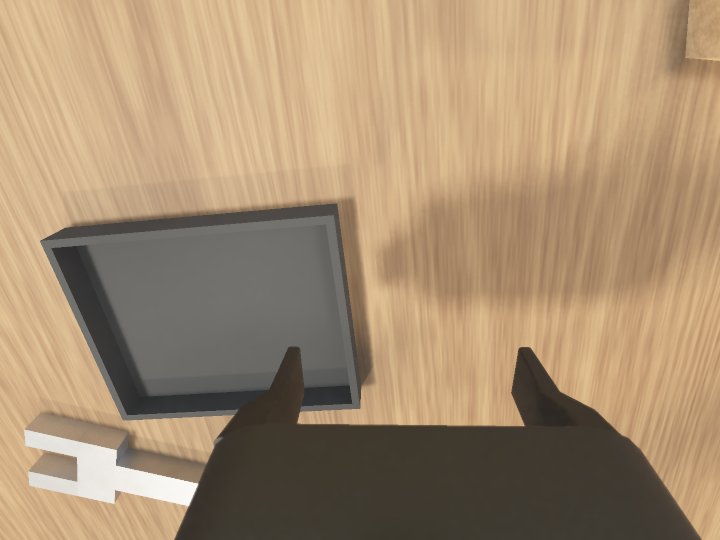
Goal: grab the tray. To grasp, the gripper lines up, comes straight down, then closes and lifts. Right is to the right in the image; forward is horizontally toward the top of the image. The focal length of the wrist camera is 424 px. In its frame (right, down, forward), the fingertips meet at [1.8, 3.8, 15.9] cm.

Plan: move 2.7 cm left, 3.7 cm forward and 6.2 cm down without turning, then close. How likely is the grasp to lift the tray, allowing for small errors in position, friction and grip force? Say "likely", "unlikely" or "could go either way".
unlikely

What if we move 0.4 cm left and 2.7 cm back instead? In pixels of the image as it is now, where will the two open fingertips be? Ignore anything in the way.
[297, 422] and [494, 424]

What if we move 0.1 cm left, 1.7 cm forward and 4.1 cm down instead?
[312, 282] and [491, 281]

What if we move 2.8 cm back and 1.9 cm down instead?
[313, 393] and [491, 394]

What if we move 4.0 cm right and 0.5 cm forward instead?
[410, 362] and [629, 363]

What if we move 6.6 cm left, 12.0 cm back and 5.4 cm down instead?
[221, 464] and [348, 466]

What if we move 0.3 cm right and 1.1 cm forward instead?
[308, 347] and [527, 347]

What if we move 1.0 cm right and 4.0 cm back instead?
[332, 446] and [524, 449]

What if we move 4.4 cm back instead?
[308, 453] and [497, 456]
